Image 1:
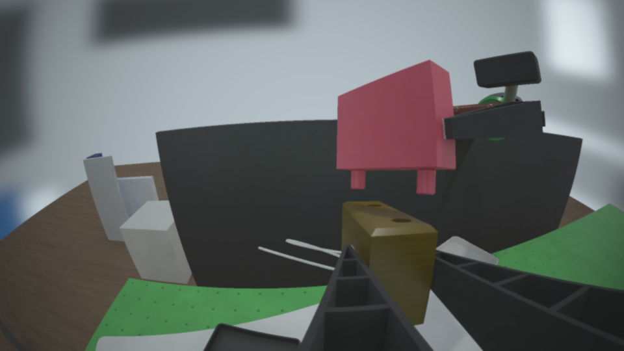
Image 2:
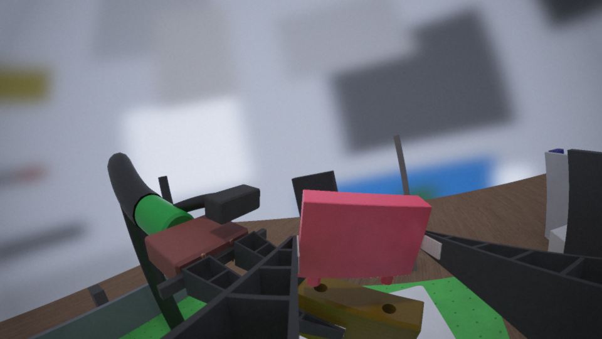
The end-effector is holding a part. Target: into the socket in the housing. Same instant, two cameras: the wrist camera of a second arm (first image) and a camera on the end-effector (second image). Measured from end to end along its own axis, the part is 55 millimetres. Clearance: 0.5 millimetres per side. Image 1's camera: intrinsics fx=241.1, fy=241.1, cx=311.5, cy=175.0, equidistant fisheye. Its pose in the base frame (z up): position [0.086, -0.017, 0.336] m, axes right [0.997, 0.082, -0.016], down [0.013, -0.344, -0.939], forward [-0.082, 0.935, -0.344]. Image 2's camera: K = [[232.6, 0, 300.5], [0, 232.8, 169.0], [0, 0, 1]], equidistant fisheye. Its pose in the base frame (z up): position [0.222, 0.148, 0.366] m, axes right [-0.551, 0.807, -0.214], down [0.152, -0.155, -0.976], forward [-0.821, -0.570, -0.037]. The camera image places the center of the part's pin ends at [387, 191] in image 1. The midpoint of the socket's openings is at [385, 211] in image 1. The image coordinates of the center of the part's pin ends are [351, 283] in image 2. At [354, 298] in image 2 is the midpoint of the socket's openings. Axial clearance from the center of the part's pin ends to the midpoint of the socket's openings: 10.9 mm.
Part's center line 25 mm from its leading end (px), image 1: [388, 140]
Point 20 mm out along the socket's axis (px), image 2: [360, 274]
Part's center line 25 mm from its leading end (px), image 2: [359, 249]
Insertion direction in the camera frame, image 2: [-0.07, 0.98, 0.21]
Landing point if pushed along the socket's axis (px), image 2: [348, 296]
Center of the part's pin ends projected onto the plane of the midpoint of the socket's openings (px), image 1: [386, 213]

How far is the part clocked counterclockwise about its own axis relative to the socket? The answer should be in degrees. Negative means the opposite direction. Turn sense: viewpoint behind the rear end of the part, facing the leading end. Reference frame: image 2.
29

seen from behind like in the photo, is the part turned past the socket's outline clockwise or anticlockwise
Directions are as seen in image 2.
anticlockwise
